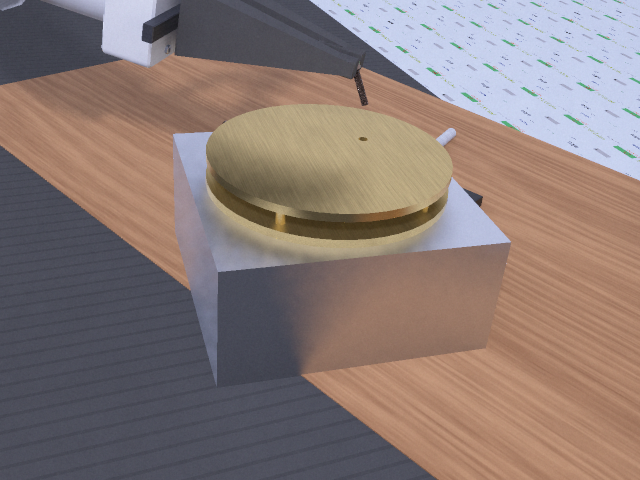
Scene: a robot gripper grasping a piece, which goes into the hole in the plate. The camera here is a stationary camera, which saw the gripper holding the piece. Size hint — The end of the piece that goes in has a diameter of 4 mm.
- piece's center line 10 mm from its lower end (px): (360, 87)

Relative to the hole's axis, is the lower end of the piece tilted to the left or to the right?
right

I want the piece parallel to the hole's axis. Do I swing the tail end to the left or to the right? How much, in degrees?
21.5 degrees right
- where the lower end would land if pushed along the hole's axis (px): (361, 138)
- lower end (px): (365, 104)
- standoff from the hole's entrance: 20 mm
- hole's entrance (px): (363, 139)
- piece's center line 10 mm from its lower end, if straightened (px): (367, 86)
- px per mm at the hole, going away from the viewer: 0.8
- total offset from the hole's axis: 1 mm
